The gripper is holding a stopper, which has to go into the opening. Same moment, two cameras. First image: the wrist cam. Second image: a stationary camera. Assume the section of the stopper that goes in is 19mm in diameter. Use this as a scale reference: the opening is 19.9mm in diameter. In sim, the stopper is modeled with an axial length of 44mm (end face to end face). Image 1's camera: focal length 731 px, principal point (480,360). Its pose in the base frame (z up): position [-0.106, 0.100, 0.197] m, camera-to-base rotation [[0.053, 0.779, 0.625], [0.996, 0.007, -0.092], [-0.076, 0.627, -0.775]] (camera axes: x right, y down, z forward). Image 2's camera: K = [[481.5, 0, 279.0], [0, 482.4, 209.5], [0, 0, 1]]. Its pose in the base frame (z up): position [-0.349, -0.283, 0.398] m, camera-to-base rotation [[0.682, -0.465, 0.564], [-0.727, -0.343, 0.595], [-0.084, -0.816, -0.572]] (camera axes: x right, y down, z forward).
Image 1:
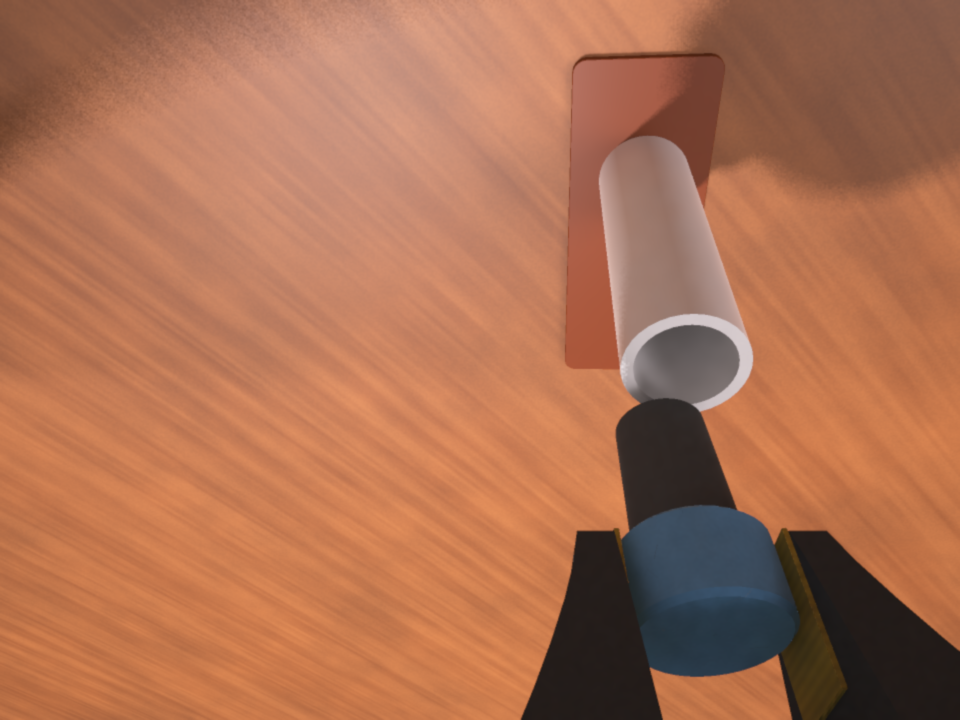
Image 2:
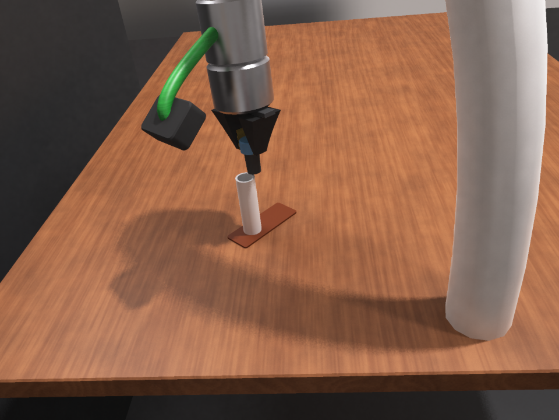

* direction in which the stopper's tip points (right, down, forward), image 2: [0.11, 0.86, 0.50]
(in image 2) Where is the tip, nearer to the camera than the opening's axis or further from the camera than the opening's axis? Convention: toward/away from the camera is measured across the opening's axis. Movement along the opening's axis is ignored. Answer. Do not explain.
further
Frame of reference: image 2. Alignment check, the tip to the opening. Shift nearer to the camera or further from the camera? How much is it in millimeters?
5.4 mm nearer
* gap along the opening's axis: 3.7 mm
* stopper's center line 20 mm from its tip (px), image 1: (680,510)
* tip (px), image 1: (659,429)
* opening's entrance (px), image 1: (685,366)
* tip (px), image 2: (254,171)
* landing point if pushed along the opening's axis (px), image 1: (657,416)
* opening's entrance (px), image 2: (245,177)
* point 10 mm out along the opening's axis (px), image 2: (244,170)
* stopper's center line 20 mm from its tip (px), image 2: (252,157)
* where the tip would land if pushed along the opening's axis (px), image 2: (254,173)
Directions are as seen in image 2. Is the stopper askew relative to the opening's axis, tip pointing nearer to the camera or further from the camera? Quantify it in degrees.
5 degrees nearer
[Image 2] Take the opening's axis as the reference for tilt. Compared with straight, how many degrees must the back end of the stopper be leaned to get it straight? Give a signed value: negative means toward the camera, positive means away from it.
-5°
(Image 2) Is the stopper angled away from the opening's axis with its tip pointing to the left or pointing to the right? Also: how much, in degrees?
1 degree right
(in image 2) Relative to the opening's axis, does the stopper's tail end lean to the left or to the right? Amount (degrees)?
1 degree left
